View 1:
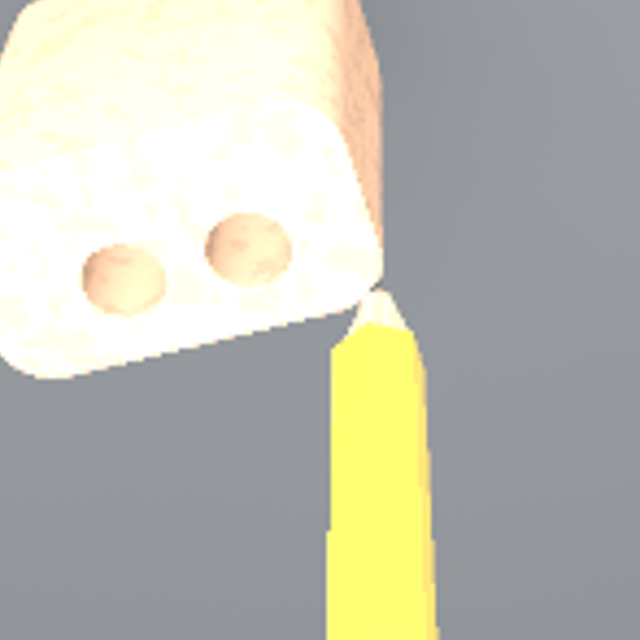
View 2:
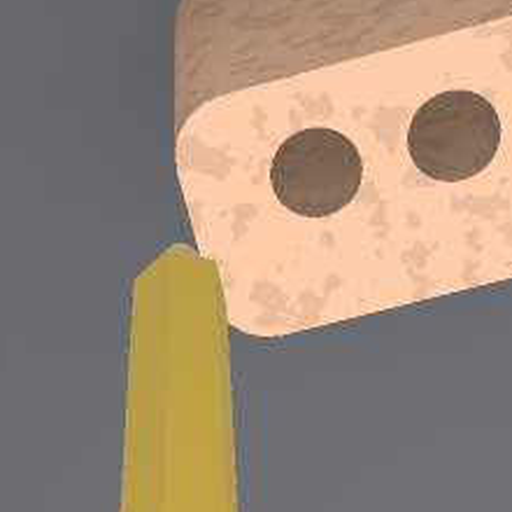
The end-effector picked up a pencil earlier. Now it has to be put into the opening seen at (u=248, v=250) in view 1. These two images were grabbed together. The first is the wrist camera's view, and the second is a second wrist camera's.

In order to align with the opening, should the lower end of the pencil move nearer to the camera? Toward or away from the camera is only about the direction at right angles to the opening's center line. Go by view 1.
no
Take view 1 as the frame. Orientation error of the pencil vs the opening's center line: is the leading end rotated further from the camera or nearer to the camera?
nearer
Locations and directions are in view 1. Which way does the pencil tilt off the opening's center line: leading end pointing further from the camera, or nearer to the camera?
nearer
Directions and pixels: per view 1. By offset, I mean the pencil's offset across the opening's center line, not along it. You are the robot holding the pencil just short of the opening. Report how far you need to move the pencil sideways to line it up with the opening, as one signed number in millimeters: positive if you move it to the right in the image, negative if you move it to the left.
-12.4 mm
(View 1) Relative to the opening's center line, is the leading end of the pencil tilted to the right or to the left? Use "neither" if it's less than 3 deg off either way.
neither
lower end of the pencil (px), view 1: (377, 283)
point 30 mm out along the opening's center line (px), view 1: (228, 439)
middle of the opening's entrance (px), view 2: (316, 172)
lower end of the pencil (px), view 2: (180, 245)
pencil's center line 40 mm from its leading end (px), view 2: (180, 443)
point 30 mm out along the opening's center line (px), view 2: (339, 306)
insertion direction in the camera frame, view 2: [0.01, -0.57, 0.82]
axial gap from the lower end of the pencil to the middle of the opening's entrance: 0.0105 m
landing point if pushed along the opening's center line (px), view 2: (180, 201)
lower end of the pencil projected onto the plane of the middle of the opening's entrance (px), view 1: (377, 224)
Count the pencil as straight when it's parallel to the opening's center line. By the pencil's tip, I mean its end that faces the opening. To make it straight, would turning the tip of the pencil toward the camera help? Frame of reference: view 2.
Yes
